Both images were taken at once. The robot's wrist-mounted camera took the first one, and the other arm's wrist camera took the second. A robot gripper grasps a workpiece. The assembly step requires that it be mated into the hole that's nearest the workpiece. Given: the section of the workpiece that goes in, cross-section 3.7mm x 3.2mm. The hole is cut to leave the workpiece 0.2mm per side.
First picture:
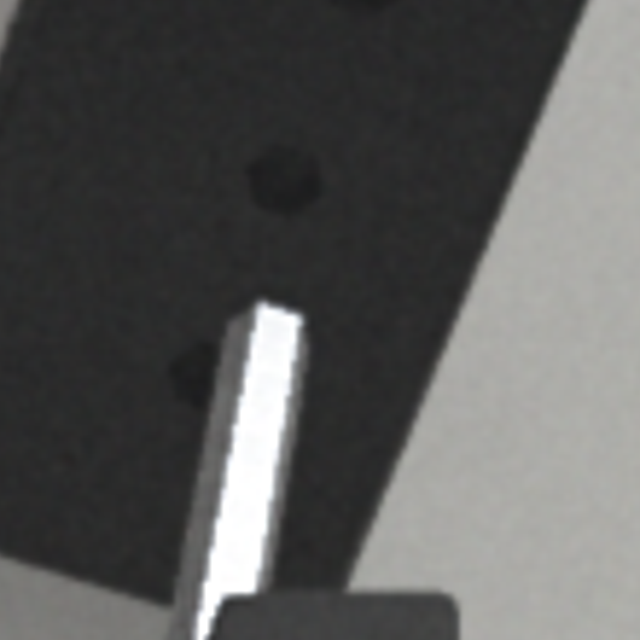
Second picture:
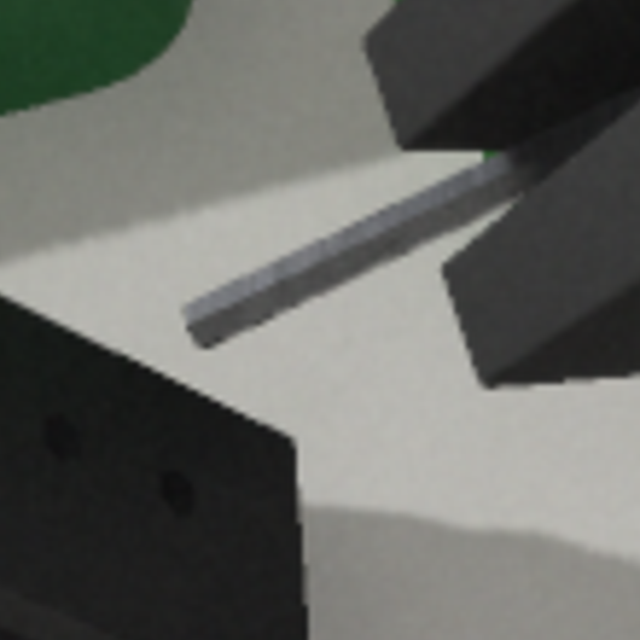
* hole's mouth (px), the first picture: (284, 180)
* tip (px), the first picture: (268, 332)
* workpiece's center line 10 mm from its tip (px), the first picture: (236, 511)
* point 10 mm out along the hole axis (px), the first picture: (269, 287)
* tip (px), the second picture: (195, 327)
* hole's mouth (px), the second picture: (61, 438)
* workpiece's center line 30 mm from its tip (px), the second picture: (561, 151)
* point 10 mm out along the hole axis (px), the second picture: (154, 370)
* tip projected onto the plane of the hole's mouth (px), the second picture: (50, 432)
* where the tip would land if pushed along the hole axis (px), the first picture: (292, 163)
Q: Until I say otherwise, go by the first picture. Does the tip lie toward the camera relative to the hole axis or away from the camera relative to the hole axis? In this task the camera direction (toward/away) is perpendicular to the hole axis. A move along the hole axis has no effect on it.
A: toward
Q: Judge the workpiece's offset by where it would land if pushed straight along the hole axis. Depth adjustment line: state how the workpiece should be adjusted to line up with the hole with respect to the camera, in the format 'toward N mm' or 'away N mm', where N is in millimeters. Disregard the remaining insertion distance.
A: away 1.0 mm
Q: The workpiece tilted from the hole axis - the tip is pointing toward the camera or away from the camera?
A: toward
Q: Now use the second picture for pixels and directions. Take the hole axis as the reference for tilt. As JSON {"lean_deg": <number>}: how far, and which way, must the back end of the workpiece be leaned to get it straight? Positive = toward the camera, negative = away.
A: {"lean_deg": 11}
